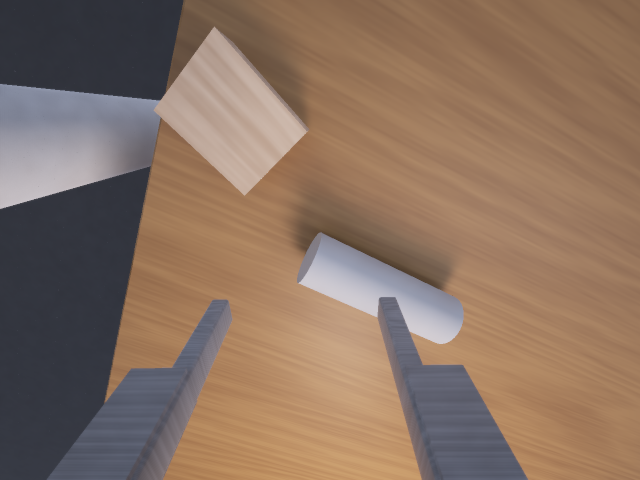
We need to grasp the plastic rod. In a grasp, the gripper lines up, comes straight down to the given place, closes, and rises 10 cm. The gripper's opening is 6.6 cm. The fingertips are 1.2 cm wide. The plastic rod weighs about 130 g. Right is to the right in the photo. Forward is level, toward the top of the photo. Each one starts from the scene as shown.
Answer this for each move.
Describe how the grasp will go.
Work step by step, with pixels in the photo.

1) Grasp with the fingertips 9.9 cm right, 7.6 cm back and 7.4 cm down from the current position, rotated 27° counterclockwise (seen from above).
Open fingertips: (395, 338) and (472, 308)
Their height above the table: 1.8 cm
Way in: clear.
The fingers overlap it by 2.1 cm from their tips.
They meet a corner or a slope.
That's too steep for friction to hold.
Answer: It slips out as the fingers close.

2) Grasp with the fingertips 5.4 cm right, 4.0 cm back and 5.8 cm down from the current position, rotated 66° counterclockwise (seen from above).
Open fingertips: (365, 333) and (410, 263)
Their height above the table: 3.5 cm
Way in: clear.
The fingers overlap it by 0.5 cm from their tips.
They meet a corner or a slope.
That's too steep for friction to hold.
Answer: It slips out of the fingers as they lift.

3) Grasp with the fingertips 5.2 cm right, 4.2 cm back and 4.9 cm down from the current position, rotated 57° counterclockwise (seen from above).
Open fingertips: (358, 341) and (417, 275)
Their height above the table: 4.4 cm
Way in: clear.
Between the pads: nothing. They close 0.4 cm short of it.
Answer: The fingers miss it, and close on air.

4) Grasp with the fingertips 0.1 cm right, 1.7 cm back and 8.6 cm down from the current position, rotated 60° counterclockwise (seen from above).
Open fingertips: (294, 284) and (334, 217)
Their height above the table: 0.6 cm
Way in: clear.
The fingers overlap it by 3.4 cm from their tips.
Width at the pads: 3.9 cm
Once gripped, the pads press on it head-on.
Weight: about 130 g
Center of mass: (379, 289), 5.8 cm horizontally from the middle of where it's gripped
The pads can hold that.
Answer: It's held firmly, and lifts cleanly.

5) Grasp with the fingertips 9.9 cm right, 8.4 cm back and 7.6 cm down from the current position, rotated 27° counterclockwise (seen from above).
Open fingertips: (393, 344) and (469, 315)
Their height above the table: 1.7 cm
Way in: clear.
The fingers overlap it by 2.2 cm from their tips.
They meet a corner or a slope.
That's too steep for friction to hold.
Answer: It slips out as the fingers close.
